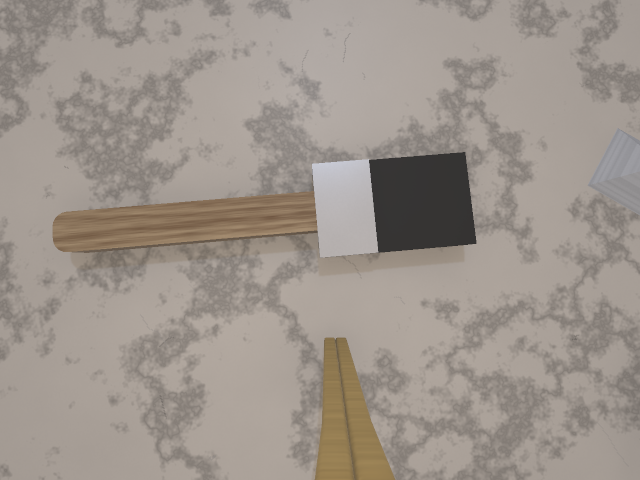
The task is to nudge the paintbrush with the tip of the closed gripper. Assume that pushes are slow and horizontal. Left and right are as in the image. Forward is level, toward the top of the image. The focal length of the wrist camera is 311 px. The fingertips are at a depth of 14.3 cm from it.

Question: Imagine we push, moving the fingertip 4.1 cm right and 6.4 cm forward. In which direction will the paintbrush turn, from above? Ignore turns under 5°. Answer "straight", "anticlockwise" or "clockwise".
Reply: anticlockwise
